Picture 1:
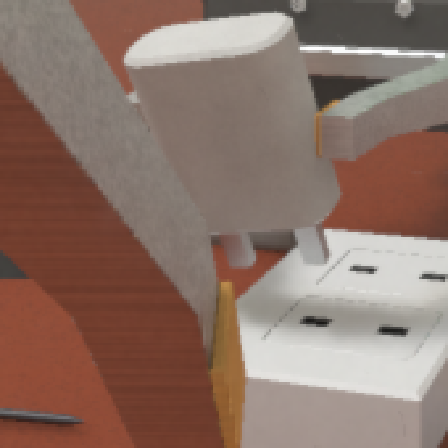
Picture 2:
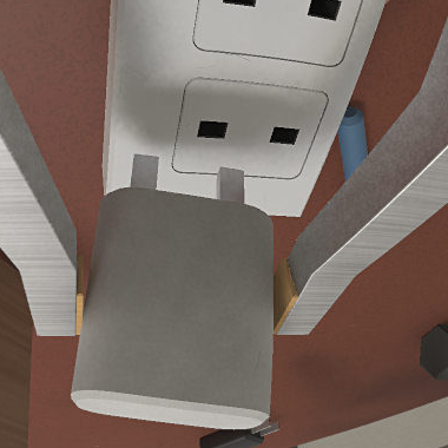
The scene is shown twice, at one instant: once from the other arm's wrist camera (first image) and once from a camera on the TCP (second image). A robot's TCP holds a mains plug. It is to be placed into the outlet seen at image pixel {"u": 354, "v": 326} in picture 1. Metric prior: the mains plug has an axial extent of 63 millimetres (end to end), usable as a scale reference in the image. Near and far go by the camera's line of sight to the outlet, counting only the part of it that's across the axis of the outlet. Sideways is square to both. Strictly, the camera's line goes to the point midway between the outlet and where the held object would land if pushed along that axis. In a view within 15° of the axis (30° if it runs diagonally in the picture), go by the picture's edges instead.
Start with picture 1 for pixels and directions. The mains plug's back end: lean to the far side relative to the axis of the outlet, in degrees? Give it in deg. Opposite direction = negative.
-10
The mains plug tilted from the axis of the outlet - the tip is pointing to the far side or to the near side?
Far side
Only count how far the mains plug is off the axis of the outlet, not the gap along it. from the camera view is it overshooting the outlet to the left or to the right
to the left
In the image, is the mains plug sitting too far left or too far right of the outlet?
Left
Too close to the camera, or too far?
Too far.
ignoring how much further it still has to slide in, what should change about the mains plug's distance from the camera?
make it closer
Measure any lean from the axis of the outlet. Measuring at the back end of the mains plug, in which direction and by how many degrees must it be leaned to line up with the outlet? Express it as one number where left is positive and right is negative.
-13°
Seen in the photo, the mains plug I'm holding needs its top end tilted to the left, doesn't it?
No
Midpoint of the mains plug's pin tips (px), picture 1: (280, 262)
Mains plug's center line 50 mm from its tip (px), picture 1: (223, 88)
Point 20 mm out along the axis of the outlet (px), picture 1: (352, 255)
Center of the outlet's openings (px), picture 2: (249, 132)
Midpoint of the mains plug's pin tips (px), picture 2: (188, 164)
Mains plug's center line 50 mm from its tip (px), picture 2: (175, 354)
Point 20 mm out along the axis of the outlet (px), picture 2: (267, 179)
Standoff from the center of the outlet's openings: 16 mm
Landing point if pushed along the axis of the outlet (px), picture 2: (179, 128)
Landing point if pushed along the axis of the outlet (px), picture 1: (283, 317)
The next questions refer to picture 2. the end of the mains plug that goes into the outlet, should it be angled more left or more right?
left
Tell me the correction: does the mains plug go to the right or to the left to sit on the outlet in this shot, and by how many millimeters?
To the right, 19 millimeters
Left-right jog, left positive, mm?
-19 mm
